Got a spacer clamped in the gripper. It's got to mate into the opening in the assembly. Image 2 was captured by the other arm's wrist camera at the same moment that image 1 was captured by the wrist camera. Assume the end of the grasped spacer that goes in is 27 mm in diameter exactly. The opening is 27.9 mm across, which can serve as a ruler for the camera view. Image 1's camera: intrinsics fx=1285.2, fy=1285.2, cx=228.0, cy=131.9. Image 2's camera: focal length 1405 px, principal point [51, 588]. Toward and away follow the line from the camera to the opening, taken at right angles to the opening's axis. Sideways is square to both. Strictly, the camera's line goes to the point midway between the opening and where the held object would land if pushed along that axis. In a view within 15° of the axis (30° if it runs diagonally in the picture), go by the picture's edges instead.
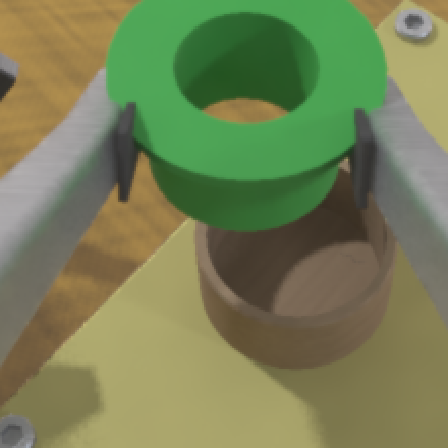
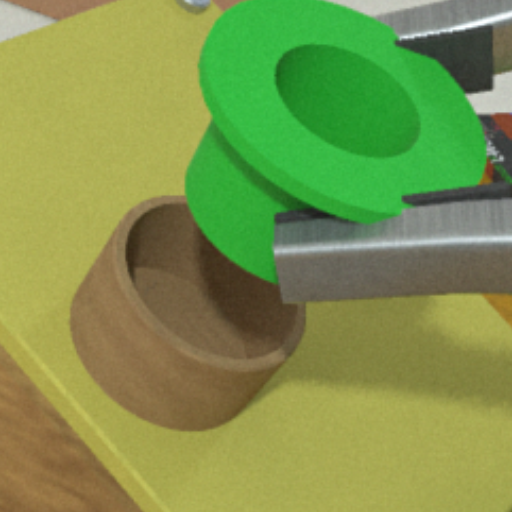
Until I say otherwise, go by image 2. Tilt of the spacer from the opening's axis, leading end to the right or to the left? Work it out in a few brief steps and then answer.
Leading end at [282, 210]
10 mm back along its center line: [317, 152]
If it were straight, that would be at [324, 156]
The difference has a component of 8.1 px to the left
At about 8.16 px/mm, that's 8.1 / 8.16 = 1.0 mm
Its back end leans asin(1.0 / 10) = 6° that way, so its leading end points to the right
So: right

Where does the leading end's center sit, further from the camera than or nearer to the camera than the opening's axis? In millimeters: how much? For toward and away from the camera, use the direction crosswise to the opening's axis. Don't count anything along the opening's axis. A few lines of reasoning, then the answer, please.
Image 2: leading end at [282, 210], opening at [212, 279]
Image 1: leading end at [244, 150], opening at [296, 233]
Let g be the gap along the axis, d the offset away from image 2's camera, and s the offset to the right in image 2
s ≈ 1.9 mm
In image 2 it looks 12.0 mm out along the axis: 0.76 g + 0.65 d = 12.0
In image 1 it looks -7.6 mm across the axis (right is positive): 0.93 d - 0.37 s = -7.6
Solving: g = 22.1 mm, d = -7.4 mm
So: nearer, 7.4 mm

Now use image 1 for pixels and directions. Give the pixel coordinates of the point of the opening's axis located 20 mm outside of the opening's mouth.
[297, 166]

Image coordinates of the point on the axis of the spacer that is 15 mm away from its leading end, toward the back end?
[245, 81]

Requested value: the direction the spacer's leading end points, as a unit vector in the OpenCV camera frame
[-0.01, 0.61, 0.79]

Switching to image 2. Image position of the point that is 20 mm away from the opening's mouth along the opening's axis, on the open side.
[283, 184]

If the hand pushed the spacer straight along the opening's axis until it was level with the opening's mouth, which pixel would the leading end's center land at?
[202, 315]

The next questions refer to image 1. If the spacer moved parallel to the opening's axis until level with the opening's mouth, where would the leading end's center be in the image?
[247, 226]
